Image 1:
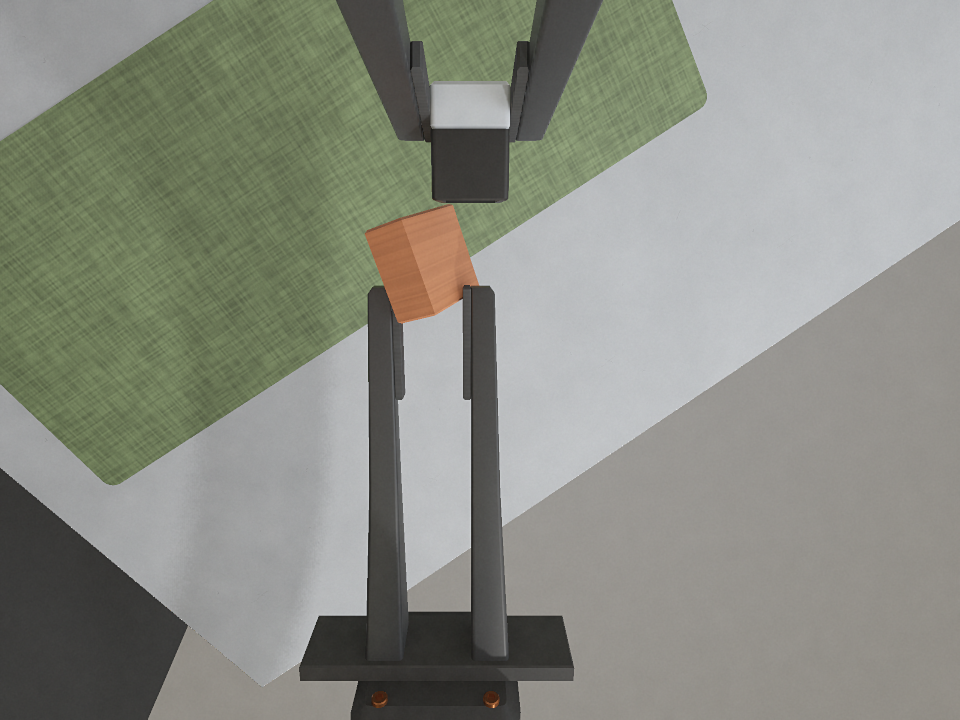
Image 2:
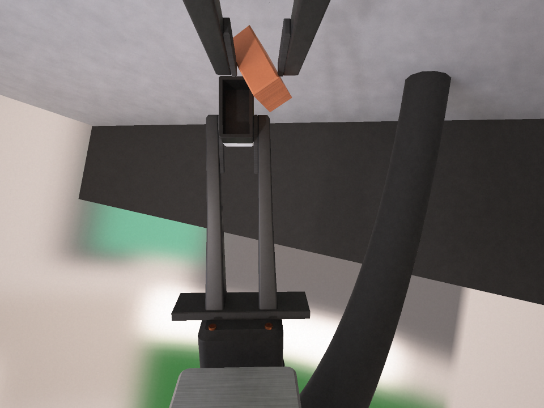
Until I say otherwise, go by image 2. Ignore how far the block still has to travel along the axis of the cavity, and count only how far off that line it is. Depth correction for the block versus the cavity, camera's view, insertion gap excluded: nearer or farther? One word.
nearer

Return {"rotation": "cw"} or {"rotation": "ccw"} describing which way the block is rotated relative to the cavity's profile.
{"rotation": "ccw"}

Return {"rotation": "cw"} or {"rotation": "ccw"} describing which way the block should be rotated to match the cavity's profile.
{"rotation": "cw"}

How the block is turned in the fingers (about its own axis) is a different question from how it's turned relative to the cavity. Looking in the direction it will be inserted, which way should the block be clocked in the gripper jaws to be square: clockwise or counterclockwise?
Clockwise

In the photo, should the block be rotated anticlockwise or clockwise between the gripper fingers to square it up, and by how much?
It should be rotated 28.5° clockwise between the fingers.

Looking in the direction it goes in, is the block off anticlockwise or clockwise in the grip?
anticlockwise

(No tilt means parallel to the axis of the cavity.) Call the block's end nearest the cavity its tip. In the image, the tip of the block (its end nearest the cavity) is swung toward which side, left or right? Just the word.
right

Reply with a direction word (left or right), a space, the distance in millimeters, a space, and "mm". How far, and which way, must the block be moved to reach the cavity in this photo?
left 16.8 mm

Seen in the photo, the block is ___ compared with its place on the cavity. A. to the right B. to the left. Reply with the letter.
A

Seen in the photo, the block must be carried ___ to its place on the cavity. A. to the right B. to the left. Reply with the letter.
B
